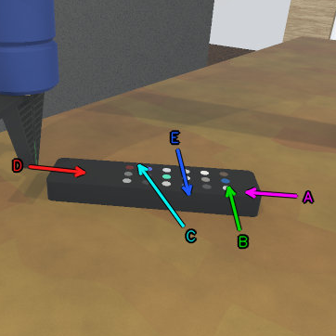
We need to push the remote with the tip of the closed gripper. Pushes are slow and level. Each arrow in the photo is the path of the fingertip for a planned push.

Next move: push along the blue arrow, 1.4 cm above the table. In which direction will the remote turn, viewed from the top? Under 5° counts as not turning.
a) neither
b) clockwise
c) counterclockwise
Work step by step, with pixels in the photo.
The push goes from (177, 150) to (188, 193).
In the photo, it goes mostly down.
The center of mass is at (151, 185). Projected to the push's height, it's at (151, 180).
The push's line passes right of the center of mass.
Pushing down, right of the center of mass, turns it clockwise.
Answer: b
